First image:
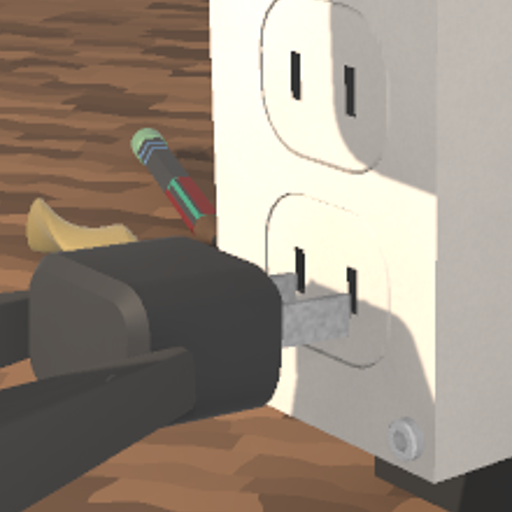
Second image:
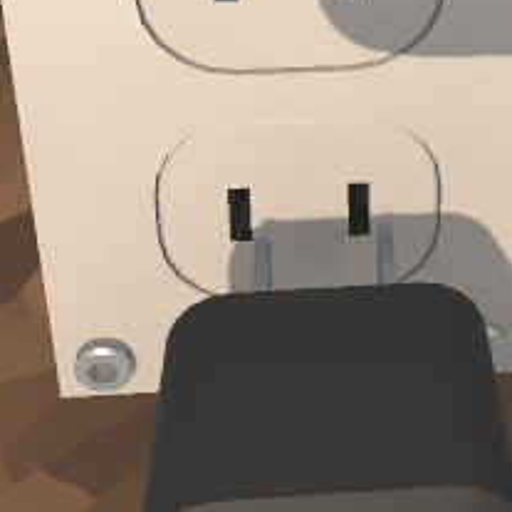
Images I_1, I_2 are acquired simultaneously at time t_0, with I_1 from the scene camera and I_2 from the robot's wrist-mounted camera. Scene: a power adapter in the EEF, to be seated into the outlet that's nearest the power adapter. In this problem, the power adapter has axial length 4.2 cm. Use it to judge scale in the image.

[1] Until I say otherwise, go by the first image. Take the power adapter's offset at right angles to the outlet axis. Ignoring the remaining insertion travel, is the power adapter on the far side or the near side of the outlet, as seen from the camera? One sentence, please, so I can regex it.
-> It is on the near side.
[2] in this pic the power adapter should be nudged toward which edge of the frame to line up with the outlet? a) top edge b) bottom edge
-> a
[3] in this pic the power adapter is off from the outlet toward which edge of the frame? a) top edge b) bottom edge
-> b
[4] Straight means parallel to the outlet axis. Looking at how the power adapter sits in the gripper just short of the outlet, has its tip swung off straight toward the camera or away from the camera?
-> Its tip has swung 2° away from the camera.
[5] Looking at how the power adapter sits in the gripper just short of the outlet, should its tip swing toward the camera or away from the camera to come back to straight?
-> Its tip should swing 2° toward the camera.
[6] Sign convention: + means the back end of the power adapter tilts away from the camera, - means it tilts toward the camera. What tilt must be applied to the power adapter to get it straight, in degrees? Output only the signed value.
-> +2
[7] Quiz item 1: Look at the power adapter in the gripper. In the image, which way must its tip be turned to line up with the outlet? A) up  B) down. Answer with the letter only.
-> A
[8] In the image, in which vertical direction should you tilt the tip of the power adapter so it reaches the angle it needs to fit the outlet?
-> Up
